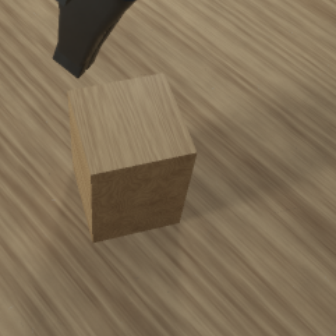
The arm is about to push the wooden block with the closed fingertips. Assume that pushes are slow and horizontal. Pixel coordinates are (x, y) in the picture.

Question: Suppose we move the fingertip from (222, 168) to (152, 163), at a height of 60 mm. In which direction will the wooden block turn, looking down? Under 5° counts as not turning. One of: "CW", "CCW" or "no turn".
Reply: CW
